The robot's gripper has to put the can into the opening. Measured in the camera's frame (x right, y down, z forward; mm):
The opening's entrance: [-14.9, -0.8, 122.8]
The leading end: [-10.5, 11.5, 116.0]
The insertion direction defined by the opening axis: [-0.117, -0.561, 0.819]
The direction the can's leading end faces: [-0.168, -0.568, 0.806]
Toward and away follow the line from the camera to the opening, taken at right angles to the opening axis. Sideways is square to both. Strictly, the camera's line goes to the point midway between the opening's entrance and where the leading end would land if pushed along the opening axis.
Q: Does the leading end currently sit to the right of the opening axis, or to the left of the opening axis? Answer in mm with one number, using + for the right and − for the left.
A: 3.0

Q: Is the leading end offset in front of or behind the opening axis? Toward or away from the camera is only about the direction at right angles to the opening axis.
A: behind

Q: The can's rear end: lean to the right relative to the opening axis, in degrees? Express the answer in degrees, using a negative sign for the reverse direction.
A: 3

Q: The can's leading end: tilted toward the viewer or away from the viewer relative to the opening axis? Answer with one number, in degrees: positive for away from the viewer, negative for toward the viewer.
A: -1
